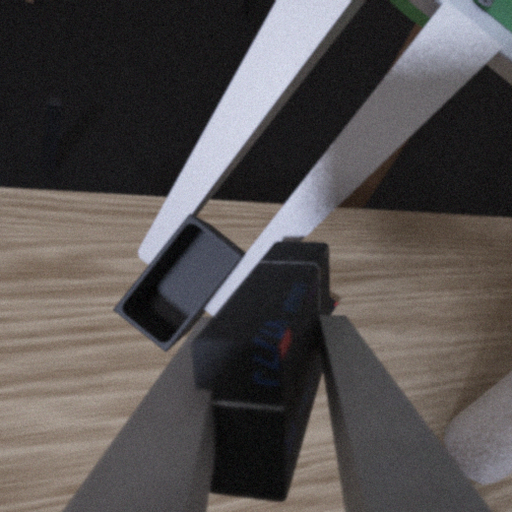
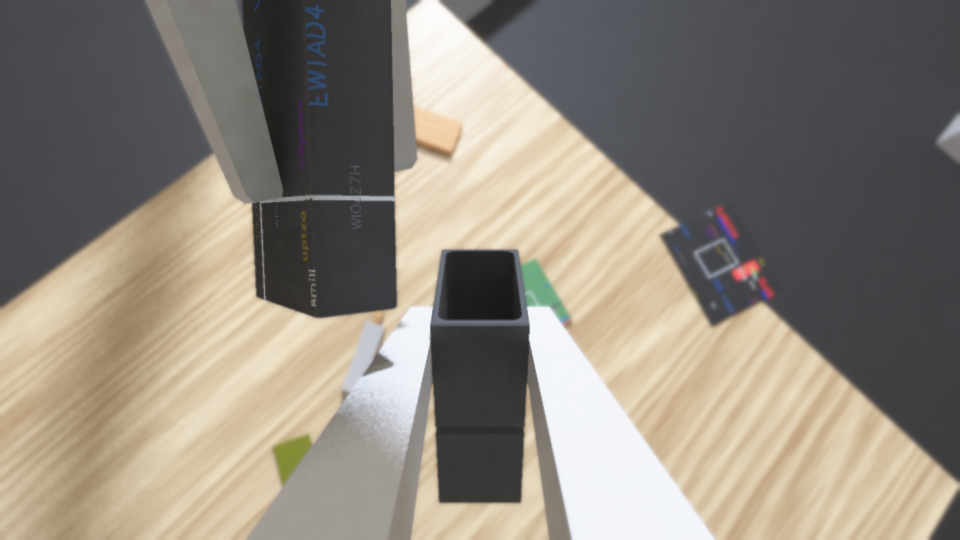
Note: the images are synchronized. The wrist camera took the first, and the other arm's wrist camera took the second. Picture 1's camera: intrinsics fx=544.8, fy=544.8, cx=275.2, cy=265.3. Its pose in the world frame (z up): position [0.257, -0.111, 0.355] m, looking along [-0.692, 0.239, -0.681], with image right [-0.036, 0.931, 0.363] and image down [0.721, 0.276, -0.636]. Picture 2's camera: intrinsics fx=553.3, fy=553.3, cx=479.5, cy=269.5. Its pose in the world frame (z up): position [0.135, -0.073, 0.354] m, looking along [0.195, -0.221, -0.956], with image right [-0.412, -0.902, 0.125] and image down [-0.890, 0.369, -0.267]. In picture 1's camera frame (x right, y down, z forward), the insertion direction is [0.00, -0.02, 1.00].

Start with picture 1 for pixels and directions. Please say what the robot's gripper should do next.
Tilt the held part's rear end 13 deg right and 17 deg up in the image, pivoting on its leading end. Twist it 39 deg clockwise, as seen from its rear end. Move the held part 34.6 mm left and 3.2 mm up in the image. Then push it straight in.
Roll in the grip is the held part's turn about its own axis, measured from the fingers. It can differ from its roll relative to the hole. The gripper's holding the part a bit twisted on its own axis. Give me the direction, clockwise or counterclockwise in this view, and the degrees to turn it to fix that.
Clockwise, 2°
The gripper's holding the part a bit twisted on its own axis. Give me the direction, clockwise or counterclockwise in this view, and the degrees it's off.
Counterclockwise, 2°
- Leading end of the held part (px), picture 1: (302, 296)
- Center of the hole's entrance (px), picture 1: (177, 283)
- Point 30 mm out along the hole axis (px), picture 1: (154, 289)
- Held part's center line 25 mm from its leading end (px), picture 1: (283, 335)
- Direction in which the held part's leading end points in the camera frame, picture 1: [0.22, -0.30, 0.93]
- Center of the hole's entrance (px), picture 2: (480, 281)
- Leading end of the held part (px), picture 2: (322, 302)
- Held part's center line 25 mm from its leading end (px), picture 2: (317, 164)
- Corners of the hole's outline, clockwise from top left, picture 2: (446, 250), (513, 250), (522, 320), (437, 320)
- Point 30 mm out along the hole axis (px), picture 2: (480, 145)
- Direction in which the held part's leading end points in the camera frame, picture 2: [0.01, 1.00, 0.10]
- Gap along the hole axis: 5.8 mm
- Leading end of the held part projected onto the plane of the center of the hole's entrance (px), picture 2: (326, 329)
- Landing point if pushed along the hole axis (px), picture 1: (301, 294)
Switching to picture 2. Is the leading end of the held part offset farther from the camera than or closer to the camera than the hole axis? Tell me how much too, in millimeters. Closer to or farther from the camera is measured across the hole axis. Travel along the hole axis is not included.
14.7 mm closer
